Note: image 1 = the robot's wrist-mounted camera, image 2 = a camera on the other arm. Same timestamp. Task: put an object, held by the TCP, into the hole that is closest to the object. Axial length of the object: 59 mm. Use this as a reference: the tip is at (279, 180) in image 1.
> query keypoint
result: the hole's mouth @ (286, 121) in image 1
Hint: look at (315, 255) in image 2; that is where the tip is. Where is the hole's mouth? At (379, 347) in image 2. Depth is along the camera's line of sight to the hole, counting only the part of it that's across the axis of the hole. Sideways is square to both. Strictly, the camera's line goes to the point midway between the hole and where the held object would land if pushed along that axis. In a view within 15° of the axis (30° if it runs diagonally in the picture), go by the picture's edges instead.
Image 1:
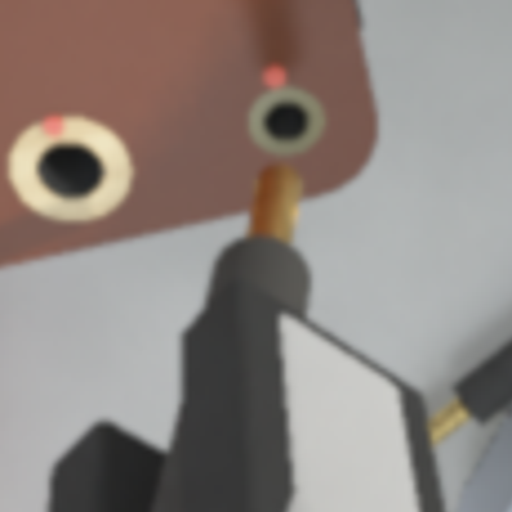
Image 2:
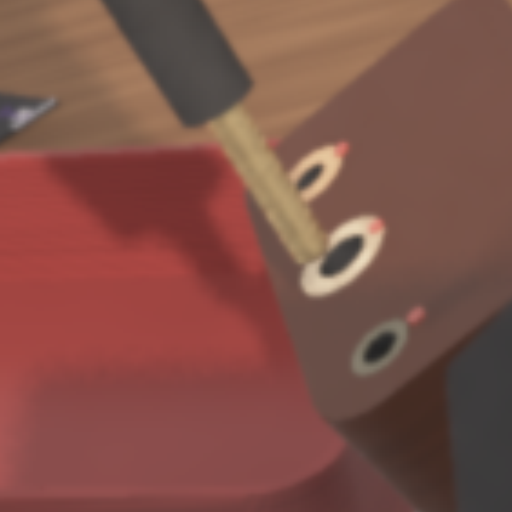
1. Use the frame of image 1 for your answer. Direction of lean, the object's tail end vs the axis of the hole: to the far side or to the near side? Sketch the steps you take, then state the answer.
If it were straight, the object would be seen about 33° from end-on
It's seen about 26° from end-on
Its tail end leans 33 - 26 = 7° to the near side, so its tip points to the far side
=> near side
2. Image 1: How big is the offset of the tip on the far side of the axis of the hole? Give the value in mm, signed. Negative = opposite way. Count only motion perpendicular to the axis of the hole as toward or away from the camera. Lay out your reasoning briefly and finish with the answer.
Image 1: tip at (279, 180), hole at (286, 121)
Image 2: tip at (315, 255), hole at (379, 347)
Let g be the gap along the axis, d the offset away from image 1's camera, and s the offset to the right in image 1
s ≈ -1.2 mm
In image 1 it looks 5.0 mm out along the axis: 0.51 g + 0.86 d + 0.01 s = 5.0
In image 2 it looks 11.0 mm out along the axis: 0.87 g + 0.15 d - 0.46 s = 11.0
Solving: g = 12.3 mm, d = -1.4 mm
=> -1.4
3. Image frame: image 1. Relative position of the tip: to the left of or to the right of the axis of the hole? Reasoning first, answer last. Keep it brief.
Tip at (279, 180), hole at (286, 121)
Gap along the axis ≈ 12.2 mm
Pushed straight in, it lands at (272, 110)
Its miss has a component of 13.0 px left
Scale that way ≈ 10.44 px/mm
Offset = 13.0 / 10.44 = 1.2 mm
=> left
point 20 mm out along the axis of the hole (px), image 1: (301, 242)
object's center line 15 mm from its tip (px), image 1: (264, 261)
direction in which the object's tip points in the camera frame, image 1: [0.04, -0.56, 0.83]
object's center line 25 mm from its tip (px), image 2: (177, 39)
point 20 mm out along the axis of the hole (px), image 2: (255, 215)
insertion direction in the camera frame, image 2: [0.56, 0.56, 0.61]
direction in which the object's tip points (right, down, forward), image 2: [0.45, 0.71, 0.54]
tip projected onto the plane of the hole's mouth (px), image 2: (388, 333)
